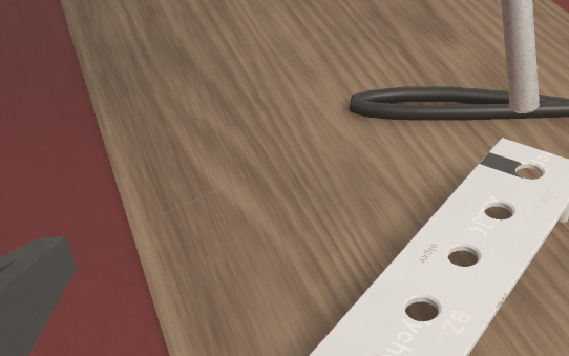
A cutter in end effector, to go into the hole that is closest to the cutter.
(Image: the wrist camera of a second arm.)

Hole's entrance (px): (498, 209)
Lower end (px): (524, 108)
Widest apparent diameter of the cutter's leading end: 24 px
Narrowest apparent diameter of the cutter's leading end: 9 px
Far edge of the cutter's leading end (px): (525, 104)
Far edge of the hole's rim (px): (500, 200)
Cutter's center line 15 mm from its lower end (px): (520, 56)
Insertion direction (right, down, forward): [-0.07, 0.79, 0.60]
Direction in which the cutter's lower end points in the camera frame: [0.12, 0.86, 0.49]
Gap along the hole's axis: 3.91 cm
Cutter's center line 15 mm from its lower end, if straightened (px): (532, 59)
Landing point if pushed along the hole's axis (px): (508, 220)
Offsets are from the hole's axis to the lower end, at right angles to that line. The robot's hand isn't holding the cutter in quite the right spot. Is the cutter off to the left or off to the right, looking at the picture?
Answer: It's off to the right.
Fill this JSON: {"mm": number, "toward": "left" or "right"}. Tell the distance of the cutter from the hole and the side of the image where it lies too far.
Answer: {"mm": 3.4, "toward": "right"}
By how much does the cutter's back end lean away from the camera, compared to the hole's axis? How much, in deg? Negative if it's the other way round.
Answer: 6
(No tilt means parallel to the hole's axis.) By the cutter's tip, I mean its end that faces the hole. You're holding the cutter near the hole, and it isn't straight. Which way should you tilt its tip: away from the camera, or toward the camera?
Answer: away
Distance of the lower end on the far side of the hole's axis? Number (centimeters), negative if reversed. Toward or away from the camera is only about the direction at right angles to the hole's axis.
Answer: -0.50
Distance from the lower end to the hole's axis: 0.60 cm
